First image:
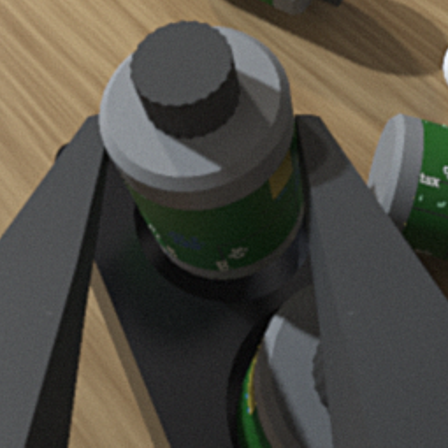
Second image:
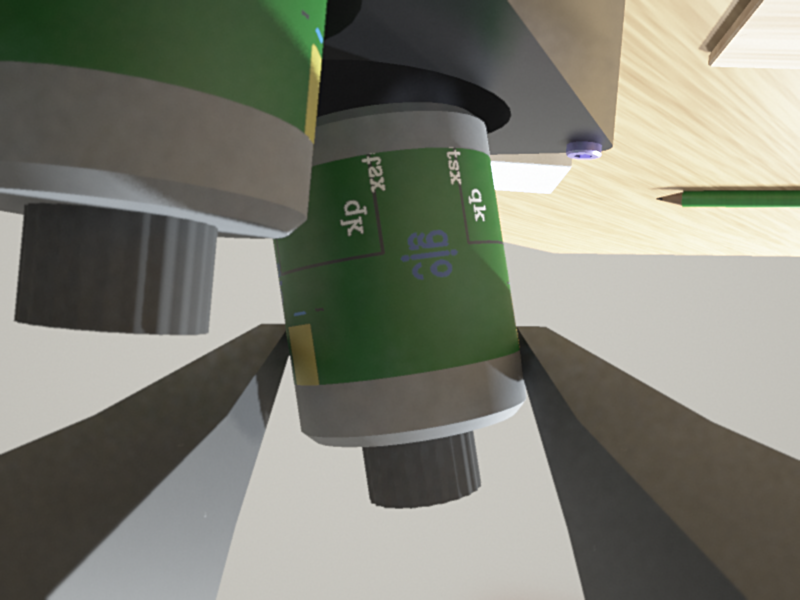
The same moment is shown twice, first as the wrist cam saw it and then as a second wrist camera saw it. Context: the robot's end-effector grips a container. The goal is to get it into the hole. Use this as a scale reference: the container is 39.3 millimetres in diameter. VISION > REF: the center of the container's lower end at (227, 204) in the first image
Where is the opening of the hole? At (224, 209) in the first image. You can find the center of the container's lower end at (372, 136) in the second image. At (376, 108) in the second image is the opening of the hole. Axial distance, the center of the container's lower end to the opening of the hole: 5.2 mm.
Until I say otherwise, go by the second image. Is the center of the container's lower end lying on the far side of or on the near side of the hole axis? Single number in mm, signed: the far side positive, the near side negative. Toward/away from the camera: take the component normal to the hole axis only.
-1.0
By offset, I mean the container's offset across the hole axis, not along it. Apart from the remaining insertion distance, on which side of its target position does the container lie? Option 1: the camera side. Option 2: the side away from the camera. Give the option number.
1
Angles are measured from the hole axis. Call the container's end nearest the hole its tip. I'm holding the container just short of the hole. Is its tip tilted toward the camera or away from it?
Away from the camera.
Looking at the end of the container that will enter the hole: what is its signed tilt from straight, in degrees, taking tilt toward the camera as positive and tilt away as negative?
-2°
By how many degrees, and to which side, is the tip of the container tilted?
13° to the left
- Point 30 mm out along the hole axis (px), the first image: (237, 152)
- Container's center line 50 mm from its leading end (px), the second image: (414, 419)
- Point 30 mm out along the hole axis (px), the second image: (361, 277)
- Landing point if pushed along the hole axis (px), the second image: (374, 107)
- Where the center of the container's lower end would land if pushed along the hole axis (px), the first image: (225, 213)
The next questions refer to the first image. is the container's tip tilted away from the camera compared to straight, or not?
yes
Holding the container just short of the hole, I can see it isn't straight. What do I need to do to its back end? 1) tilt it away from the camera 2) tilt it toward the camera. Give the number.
1
